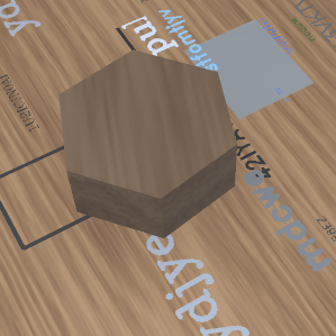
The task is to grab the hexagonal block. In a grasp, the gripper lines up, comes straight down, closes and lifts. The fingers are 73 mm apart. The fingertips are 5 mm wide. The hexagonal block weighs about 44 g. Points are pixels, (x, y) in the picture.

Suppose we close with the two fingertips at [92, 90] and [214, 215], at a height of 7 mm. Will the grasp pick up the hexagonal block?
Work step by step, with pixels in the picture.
Way in: clear.
The fingers overlap it by 18 mm from their tips.
Width at the pads: 57 mm
Once gripped, the pads press on it head-on.
Weight: about 44 g
Center of mass: [148, 141], 1 mm horizontally from the middle of where it's gripped
The pads can hold that.
Answer: Yes
